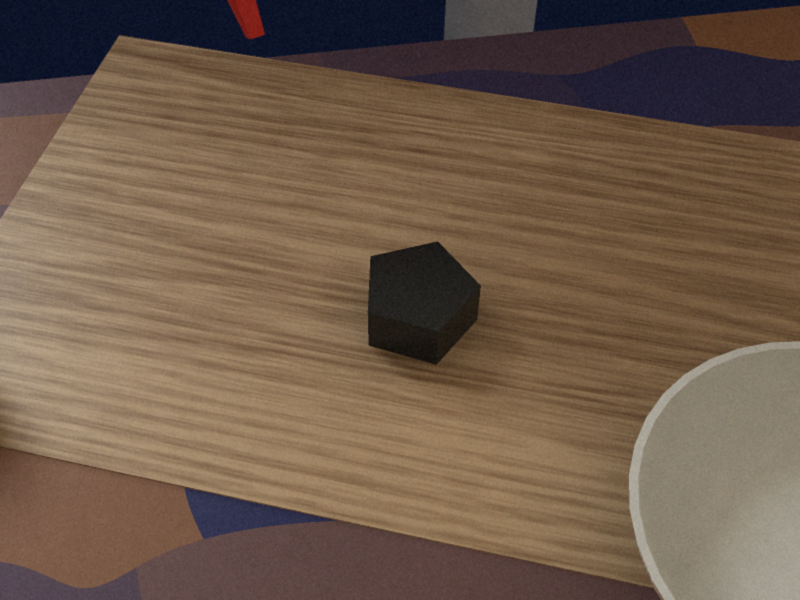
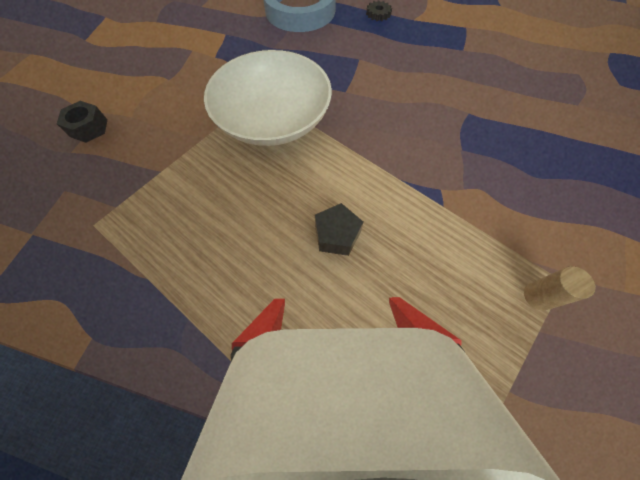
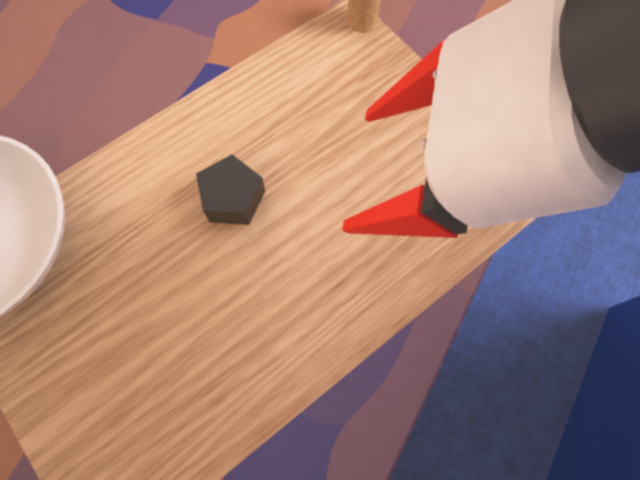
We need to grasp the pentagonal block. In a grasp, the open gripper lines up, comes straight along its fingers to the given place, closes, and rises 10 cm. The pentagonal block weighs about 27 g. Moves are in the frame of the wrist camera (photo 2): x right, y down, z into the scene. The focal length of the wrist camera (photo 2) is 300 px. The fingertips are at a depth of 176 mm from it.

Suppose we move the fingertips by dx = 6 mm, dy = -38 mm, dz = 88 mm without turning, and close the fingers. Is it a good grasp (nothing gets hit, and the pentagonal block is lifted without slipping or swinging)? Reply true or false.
false

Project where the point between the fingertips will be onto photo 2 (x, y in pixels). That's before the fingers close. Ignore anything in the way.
[338, 236]

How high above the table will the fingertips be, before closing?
25 mm

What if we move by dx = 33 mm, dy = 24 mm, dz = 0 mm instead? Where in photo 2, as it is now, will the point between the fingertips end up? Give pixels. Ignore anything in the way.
[393, 341]

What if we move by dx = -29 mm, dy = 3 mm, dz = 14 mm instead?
[289, 300]

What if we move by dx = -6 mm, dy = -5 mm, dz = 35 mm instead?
[325, 283]

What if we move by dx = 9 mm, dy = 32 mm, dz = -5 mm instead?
[353, 358]
